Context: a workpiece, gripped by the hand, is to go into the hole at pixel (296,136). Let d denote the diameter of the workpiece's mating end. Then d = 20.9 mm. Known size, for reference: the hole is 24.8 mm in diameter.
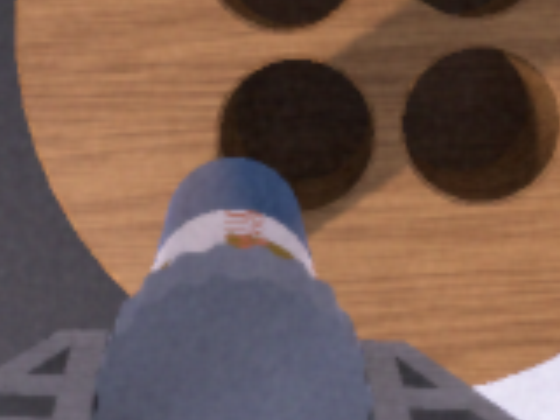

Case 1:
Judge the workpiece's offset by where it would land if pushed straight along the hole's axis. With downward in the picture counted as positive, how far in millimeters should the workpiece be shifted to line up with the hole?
-12.7 mm
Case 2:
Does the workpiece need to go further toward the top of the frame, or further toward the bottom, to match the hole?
Further toward the top
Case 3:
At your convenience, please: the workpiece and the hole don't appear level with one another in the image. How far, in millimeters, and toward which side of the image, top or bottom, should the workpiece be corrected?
Toward the top, 12.7 mm
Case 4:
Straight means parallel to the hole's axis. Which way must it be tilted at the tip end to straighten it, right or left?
right
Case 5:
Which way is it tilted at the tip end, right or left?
left
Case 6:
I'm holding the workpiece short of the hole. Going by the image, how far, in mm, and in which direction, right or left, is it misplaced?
9.5 mm, left
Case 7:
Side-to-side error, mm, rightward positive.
-9.5 mm
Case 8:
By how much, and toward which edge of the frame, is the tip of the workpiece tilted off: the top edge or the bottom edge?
2° toward the top edge
